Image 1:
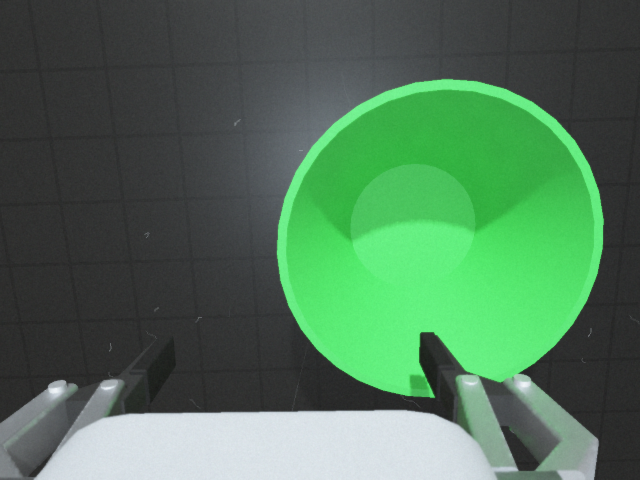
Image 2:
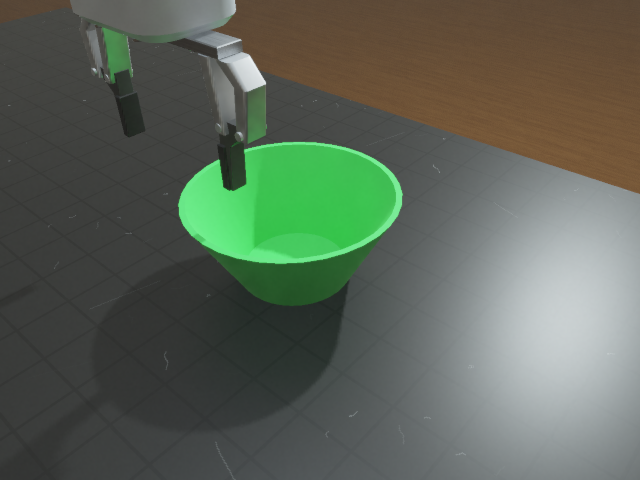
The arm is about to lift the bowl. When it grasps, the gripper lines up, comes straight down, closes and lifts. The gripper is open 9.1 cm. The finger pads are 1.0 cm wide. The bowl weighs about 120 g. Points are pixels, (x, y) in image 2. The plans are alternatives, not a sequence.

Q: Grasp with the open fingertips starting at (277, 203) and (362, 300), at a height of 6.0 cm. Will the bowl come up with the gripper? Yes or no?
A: No

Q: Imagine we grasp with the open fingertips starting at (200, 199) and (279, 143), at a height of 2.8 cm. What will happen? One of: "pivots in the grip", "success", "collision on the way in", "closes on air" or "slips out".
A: closes on air

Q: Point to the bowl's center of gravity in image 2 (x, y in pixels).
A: (293, 236)
